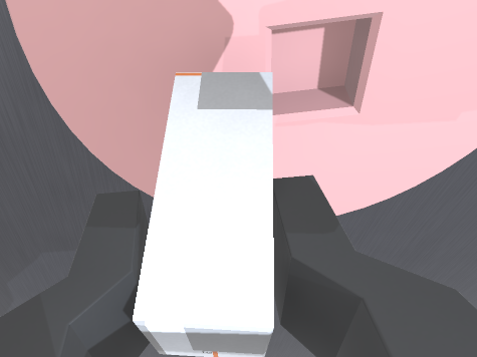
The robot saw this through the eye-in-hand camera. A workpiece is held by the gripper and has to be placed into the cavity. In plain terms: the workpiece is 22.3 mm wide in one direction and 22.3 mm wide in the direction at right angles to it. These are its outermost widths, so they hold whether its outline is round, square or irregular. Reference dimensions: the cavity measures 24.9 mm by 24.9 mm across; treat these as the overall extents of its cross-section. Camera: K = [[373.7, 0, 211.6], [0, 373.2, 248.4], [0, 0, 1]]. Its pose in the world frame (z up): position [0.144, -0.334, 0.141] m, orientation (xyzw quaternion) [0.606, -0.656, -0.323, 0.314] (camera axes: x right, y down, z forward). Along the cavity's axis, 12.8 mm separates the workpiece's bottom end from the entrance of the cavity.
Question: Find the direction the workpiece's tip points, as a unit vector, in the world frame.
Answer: [0.15, -0.10, -0.98]
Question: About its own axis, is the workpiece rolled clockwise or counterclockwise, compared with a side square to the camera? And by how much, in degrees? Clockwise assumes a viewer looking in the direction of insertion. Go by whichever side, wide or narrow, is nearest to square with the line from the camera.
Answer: 5° counterclockwise
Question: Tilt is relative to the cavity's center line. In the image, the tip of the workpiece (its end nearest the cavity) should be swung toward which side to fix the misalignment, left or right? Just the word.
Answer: left
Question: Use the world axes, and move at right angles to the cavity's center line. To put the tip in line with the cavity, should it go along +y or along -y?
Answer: -y
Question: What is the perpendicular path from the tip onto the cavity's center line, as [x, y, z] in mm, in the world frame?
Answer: [0.1, -25.9, 0.0]
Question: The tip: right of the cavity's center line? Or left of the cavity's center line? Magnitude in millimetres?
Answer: 25.2 mm left
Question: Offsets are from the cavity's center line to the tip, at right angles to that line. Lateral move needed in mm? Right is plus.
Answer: 25.2 mm
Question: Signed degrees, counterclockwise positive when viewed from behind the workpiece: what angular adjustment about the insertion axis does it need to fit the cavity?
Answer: +3
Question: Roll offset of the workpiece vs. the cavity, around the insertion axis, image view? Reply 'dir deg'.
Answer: cw 3
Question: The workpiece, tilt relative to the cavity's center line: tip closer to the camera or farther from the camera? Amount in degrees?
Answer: 7° closer
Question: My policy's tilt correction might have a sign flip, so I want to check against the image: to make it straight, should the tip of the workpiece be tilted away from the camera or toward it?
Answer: The tip should be tilted away from the camera.
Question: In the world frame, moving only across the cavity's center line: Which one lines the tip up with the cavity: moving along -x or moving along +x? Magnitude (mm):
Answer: 0.1 mm +x
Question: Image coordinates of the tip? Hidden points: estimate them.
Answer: [224, 109]
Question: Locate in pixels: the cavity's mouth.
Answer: [317, 74]
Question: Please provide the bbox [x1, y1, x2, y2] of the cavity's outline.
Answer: [271, 20, 374, 119]
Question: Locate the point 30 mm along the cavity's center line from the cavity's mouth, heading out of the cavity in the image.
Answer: [342, 144]
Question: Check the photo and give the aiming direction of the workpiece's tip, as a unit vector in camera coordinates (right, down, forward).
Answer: [0.07, -0.88, 0.46]
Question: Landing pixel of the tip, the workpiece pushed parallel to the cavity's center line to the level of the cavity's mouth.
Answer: [223, 82]
